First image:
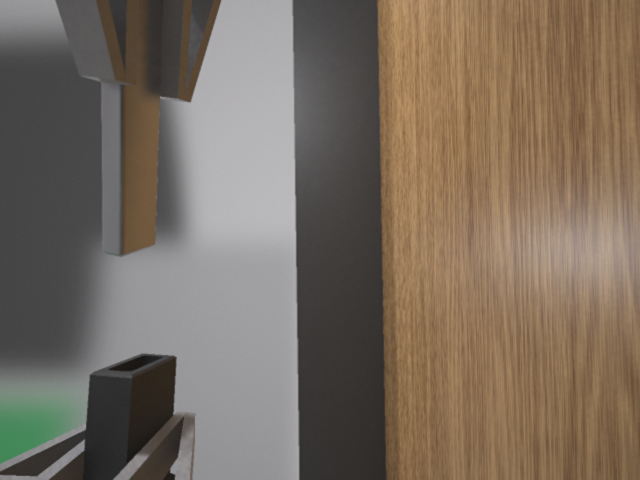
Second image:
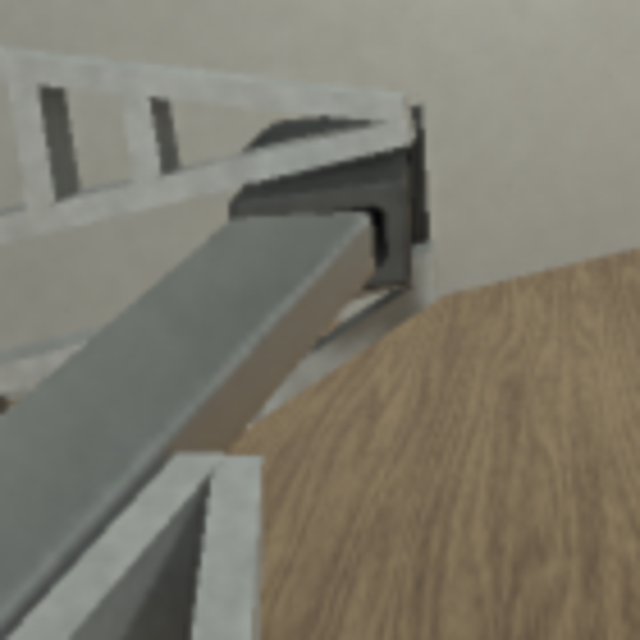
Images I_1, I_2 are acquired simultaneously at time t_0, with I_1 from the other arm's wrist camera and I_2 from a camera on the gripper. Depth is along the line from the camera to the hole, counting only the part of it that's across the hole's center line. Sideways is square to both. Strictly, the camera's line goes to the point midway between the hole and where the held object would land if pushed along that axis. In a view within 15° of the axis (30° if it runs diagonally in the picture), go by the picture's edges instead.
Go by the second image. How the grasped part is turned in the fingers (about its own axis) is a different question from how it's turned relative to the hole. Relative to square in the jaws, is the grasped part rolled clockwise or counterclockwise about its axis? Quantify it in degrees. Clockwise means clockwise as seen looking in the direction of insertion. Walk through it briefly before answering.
Across its tip, its midline runs from (300, 220) to (303, 271)
Square in the fingers, that would run from (302, 220) to (301, 271)
So it's rolled about 4° counterclockwise
=> 4° counterclockwise
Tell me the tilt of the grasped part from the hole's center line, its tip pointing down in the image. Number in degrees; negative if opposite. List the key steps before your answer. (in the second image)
Tip at (301, 246)
30 mm back along its center line: (50, 500)
If it were straight, that would be at (252, 356)
The difference has a component of 141.7 px down in the image
At about 24.46 px/mm, that's 141.7 / 24.46 = 5.8 mm
Its rear end leans asin(5.8 / 30) = 11° that way, so its tip points up in the image
=> -11
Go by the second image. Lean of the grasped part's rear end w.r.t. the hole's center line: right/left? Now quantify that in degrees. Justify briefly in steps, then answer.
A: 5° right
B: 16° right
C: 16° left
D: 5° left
Tip at (301, 246)
30 mm back along its center line: (50, 500)
If it were straight, that would be at (252, 356)
The difference has a component of 199.1 px left
At about 24.65 px/mm, that's 199.1 / 24.65 = 8.1 mm
Its rear end leans asin(8.1 / 30) = 16° that way, so its tip points right
=> C
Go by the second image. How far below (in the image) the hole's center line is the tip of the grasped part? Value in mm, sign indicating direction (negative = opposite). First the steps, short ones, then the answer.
Tip at (301, 246), hole at (320, 244)
Gap along the axis ≈ 20.5 mm
Pushed straight in, it lands at (321, 201)
Its miss has a component of 42.8 px up in the image
Scale that way ≈ 13.91 px/mm
Offset = 42.8 / 13.91 = 3.1 mm
=> -3.1
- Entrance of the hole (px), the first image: (137, 362)
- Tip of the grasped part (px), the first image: (130, 249)
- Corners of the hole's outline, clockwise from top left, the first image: (105, 370), (143, 355), (165, 356), (130, 372)
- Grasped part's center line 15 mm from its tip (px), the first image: (131, 169)
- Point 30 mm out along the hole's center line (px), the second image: (288, 330)
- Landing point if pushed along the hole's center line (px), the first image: (123, 361)
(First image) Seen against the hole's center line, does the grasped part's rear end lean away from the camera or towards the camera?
Towards
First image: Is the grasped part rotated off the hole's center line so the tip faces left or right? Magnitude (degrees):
2° right
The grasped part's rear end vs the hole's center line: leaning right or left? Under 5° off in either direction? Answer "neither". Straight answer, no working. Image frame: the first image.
neither
